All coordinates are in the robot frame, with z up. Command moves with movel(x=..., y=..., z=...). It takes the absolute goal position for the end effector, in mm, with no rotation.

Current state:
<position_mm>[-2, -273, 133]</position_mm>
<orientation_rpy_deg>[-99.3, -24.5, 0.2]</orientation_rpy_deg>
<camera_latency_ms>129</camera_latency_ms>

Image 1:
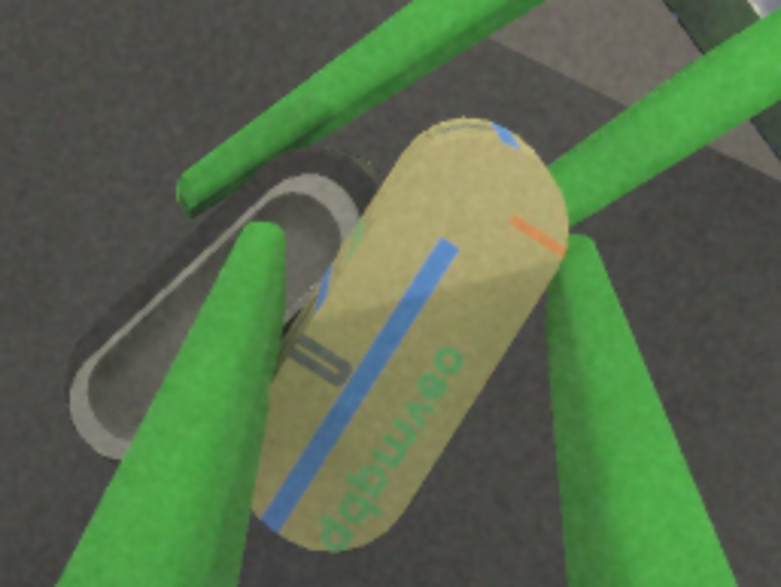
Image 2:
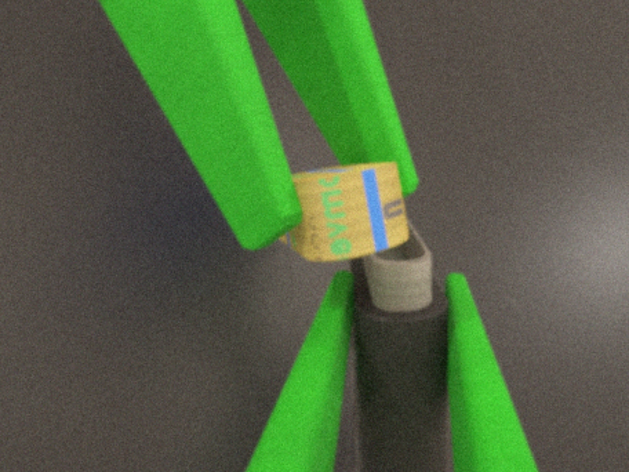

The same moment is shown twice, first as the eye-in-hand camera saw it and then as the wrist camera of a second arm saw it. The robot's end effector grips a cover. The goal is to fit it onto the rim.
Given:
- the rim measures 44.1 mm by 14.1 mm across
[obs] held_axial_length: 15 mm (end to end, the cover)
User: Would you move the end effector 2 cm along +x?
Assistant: movel(x=18, y=-273, z=133)
